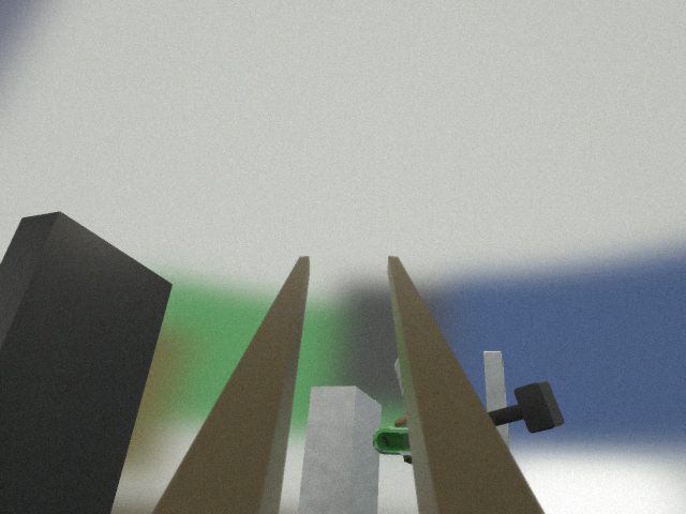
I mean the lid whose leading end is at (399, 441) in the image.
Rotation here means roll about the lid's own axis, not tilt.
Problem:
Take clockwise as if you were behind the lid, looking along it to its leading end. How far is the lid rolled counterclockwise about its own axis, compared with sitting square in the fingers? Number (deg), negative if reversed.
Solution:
17
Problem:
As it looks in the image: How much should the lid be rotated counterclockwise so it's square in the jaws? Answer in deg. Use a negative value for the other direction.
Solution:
17
